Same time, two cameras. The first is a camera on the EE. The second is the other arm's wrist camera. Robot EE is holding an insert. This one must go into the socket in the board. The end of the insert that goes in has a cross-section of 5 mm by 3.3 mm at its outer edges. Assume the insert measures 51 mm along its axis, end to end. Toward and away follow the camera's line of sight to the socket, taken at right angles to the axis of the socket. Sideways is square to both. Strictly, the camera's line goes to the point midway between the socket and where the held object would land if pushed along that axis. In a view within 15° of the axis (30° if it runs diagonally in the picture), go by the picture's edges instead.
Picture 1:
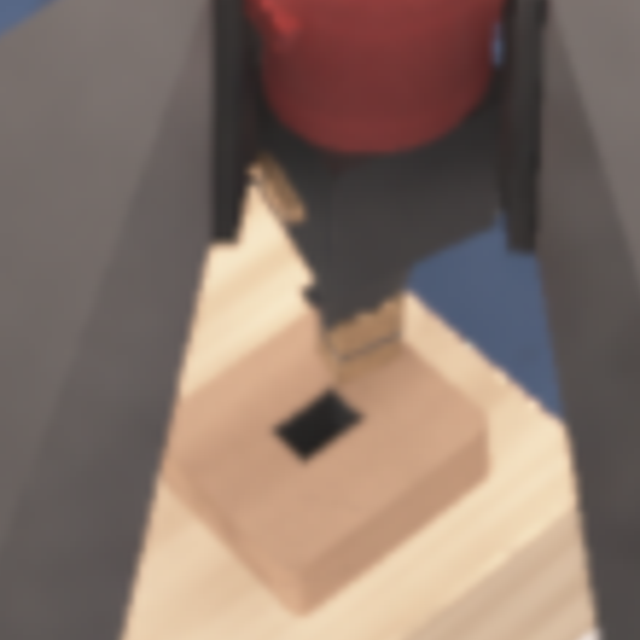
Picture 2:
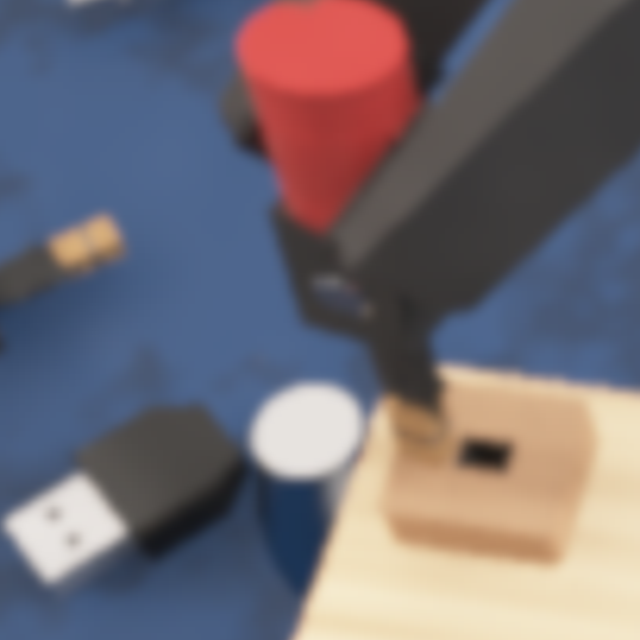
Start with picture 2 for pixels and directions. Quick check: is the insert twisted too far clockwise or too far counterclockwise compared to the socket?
clockwise
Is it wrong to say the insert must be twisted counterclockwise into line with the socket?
No
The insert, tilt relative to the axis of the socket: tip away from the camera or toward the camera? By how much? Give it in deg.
8.2° toward
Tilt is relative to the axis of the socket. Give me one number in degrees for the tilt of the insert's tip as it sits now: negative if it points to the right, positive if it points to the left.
+5.3°
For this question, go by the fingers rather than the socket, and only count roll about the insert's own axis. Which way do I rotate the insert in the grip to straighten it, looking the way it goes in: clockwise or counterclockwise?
clockwise
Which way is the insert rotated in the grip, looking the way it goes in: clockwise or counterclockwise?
counterclockwise
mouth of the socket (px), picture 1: (317, 424)
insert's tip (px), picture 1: (358, 356)
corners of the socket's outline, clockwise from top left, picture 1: (273, 430), (330, 388), (362, 418), (305, 461)
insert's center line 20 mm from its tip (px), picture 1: (368, 203)
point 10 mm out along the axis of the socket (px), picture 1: (304, 340)
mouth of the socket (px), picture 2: (484, 454)
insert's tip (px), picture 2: (427, 452)
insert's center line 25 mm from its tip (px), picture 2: (380, 270)
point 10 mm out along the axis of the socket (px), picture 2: (464, 399)
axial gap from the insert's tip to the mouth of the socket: 1.6 mm
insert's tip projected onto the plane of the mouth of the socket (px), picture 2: (430, 460)
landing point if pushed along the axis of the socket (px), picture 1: (360, 369)
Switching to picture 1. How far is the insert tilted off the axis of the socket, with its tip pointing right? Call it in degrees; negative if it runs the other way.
-5.4
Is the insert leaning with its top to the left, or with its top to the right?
Top to the right
